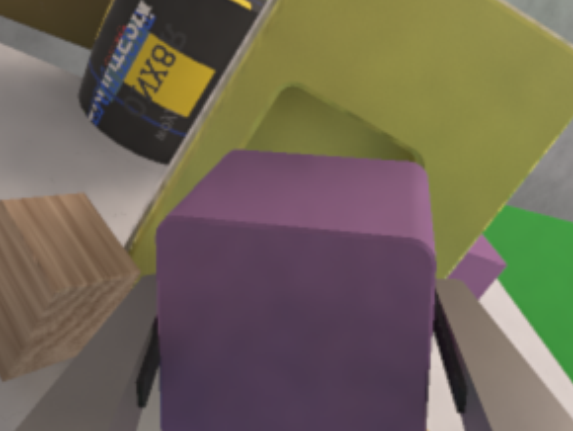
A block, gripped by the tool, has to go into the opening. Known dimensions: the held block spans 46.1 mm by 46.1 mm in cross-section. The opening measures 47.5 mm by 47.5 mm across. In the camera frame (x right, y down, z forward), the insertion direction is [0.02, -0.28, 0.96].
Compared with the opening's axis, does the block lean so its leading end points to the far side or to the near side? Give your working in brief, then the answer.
Leading end at x=320, y=251
30 mm back along its center line: x=296, y=329
If it were straight, that would be at x=324, y=347
The difference has a component of 16.4 px to the near side
At about 4.66 px/mm, that's 16.4 / 4.66 = 3.5 mm
Its back end leans asin(3.5 / 30) = 7° that way, so its leading end points to the far side
Answer: Far side
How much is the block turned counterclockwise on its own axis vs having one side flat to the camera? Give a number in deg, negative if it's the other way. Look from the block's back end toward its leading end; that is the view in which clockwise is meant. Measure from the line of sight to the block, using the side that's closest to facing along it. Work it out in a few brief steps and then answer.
Across its leading end, its midline runs from x=225, y=241 to x=420, y=261
Square to the camera, that would run from x=228, y=219 to x=415, y=284
So it's rolled about 14° counterclockwise
Answer: 14
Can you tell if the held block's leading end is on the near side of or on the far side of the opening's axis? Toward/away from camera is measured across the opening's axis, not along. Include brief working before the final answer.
Leading end at x=320, y=251, opening at x=314, y=185
Gap along the axis ≈ 43.4 mm
Pushed straight in, it lands at x=316, y=168
Its miss has a component of 17.7 px to the near side
Scale that way ≈ 3.04 px/mm
Offset = 17.7 / 3.04 = 5.8 mm
Answer: Near side
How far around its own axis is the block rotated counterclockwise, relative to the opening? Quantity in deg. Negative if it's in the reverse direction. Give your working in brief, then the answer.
Across its leading end, its midline runs from x=225, y=241 to x=420, y=261
Matched to the opening, that would run from x=238, y=196 to x=403, y=307
So it's rolled about 31° counterclockwise
Answer: 31
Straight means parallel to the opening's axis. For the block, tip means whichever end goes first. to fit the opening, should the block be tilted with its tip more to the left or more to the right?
left
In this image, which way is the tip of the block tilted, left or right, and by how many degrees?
Right, 9 degrees
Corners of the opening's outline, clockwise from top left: x=287, y=82, x=424, y=162, x=338, y=279, x=207, y=208
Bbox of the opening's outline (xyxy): [207, 82, 424, 279]
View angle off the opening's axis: 27 degrees
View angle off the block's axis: 28 degrees
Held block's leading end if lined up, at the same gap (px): x=316, y=273
